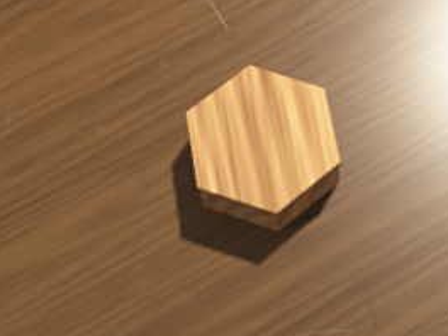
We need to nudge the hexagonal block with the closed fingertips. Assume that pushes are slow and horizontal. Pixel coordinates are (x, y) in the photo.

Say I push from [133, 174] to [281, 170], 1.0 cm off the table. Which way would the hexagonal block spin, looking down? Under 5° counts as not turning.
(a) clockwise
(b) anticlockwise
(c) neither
b
